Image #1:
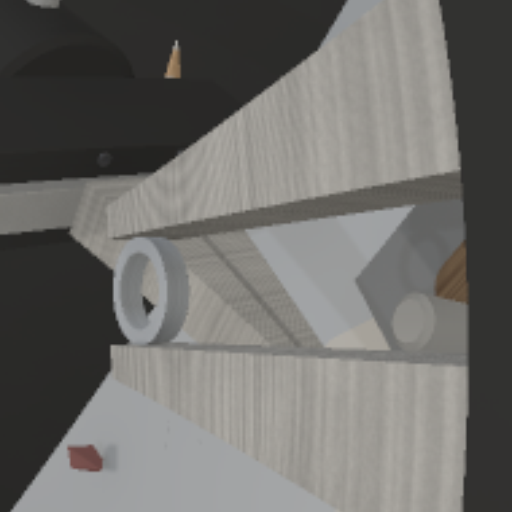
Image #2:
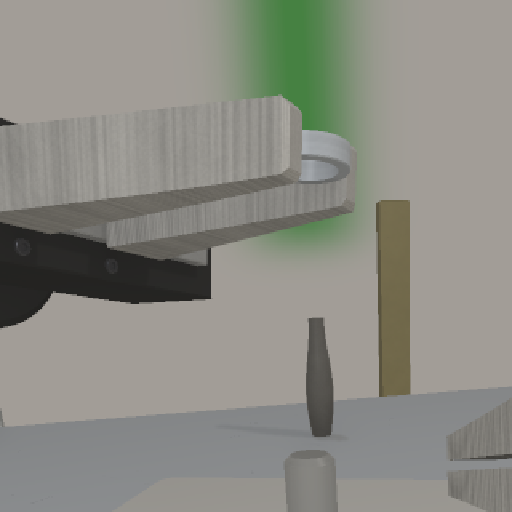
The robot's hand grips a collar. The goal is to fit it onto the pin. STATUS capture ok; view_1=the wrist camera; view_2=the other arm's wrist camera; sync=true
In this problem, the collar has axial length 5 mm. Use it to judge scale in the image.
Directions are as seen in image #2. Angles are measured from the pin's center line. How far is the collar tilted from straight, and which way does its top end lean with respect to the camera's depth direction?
7 degrees, top end away from the camera
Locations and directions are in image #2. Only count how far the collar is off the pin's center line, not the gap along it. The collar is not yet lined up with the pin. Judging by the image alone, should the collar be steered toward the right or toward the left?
Toward the left
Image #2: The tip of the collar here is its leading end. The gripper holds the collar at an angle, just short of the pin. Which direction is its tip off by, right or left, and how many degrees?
Left, 4 degrees
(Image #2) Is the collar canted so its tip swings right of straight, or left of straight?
Left
